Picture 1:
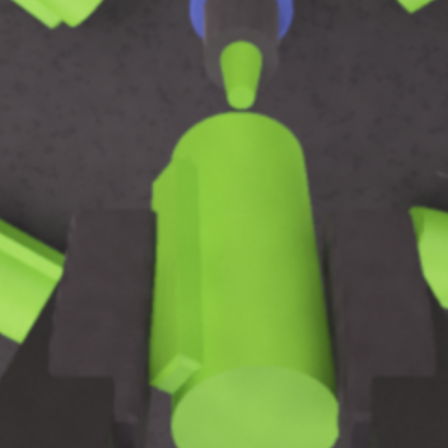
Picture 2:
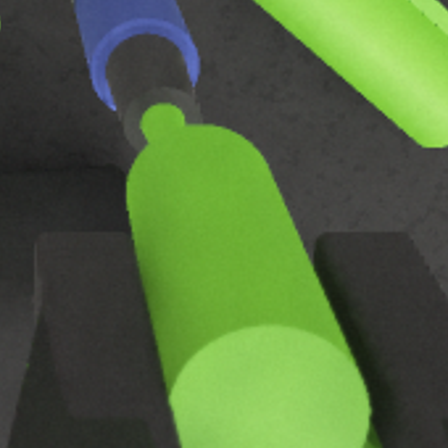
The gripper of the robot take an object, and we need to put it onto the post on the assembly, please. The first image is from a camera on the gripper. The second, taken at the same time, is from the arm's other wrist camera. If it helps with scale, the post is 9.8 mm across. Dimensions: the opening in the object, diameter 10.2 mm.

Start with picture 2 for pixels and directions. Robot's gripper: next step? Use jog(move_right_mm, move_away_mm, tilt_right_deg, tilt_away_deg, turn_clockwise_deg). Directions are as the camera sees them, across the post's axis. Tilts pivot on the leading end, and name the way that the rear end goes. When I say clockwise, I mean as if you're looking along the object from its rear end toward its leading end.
jog(-1.2, 2.4, 1, 6, 0)
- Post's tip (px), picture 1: (241, 97)
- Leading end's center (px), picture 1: (237, 165)
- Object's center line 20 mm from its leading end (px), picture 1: (247, 295)
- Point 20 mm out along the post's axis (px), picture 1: (240, 196)
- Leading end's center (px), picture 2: (198, 191)
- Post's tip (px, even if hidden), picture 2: (176, 163)
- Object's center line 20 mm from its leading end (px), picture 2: (232, 299)
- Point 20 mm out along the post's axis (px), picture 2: (213, 275)
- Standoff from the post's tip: 0.0100 m
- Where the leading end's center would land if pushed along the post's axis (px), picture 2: (181, 141)
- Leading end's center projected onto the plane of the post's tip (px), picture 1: (237, 117)
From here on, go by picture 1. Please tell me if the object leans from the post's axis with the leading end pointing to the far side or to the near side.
Near side
